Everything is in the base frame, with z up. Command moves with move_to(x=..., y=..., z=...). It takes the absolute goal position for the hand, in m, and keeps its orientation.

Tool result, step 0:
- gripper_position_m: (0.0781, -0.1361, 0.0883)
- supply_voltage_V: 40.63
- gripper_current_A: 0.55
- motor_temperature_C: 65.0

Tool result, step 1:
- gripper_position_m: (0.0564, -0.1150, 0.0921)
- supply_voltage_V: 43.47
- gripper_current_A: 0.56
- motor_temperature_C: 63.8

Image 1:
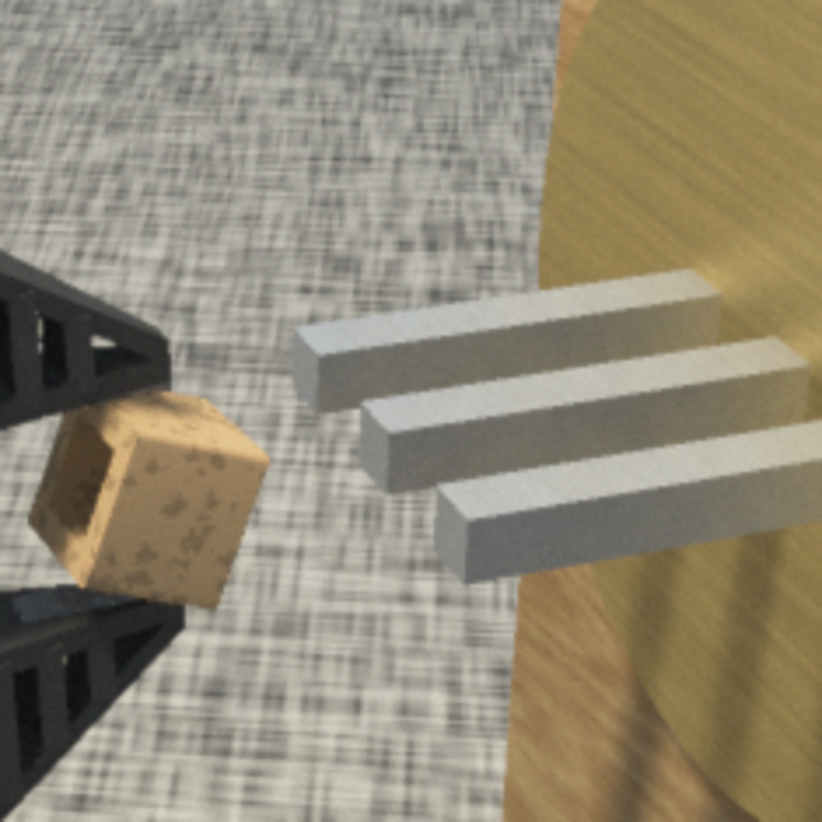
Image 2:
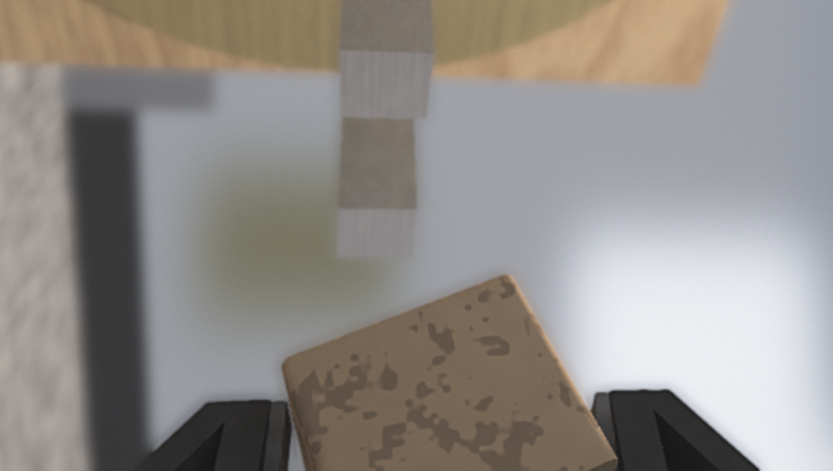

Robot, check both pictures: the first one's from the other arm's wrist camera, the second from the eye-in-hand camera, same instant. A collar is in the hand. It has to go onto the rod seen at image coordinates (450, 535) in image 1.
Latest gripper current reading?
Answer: 0.56 A

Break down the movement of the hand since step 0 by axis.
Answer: (-0.0217, 0.0211, 0.0038)
